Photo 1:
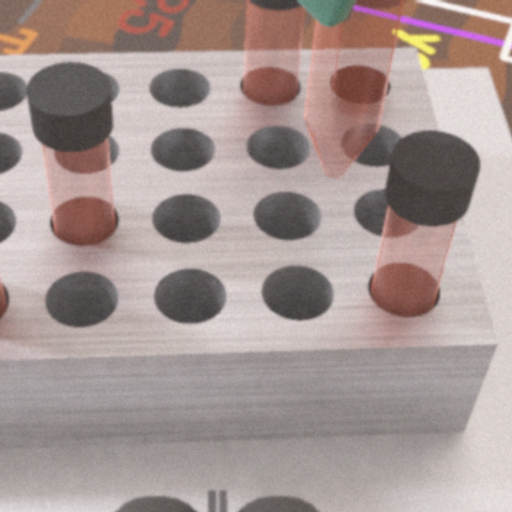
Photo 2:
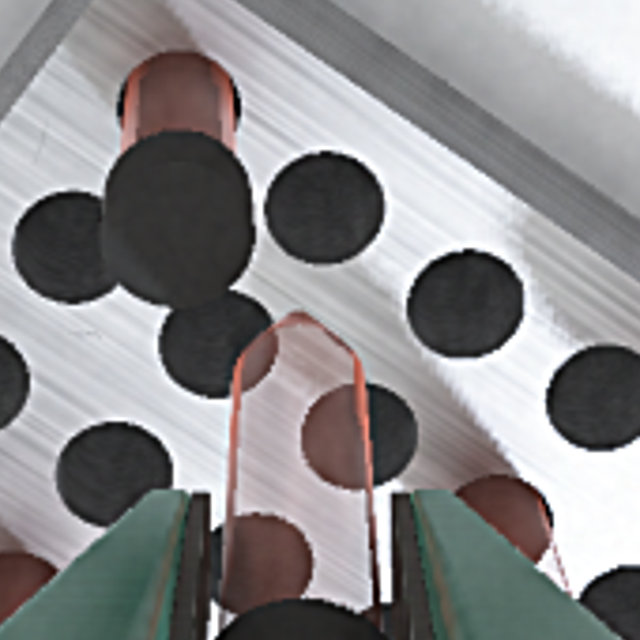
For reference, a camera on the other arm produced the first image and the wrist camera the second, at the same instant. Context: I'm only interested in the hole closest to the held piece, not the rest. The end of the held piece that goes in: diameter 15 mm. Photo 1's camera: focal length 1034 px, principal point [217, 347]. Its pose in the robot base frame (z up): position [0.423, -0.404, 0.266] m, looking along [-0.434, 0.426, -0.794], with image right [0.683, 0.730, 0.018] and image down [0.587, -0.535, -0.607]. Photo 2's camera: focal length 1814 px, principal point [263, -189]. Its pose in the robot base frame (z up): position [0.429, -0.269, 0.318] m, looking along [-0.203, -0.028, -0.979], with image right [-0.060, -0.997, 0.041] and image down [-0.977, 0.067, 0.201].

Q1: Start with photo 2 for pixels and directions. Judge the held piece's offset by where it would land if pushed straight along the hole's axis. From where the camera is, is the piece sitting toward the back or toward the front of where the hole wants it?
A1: front

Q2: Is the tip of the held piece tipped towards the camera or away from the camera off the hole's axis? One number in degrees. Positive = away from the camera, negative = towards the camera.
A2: -1
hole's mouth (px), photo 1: [297, 292]
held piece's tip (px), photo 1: [333, 173]
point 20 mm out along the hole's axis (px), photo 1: [305, 232]
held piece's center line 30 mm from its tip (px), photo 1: [353, 47]
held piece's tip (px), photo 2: [298, 324]
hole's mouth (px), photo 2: [324, 208]
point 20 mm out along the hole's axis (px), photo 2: [336, 273]
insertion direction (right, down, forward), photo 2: [-0.04, -0.20, 0.98]
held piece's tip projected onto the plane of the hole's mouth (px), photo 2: [283, 205]
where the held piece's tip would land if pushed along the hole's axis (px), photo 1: [317, 282]
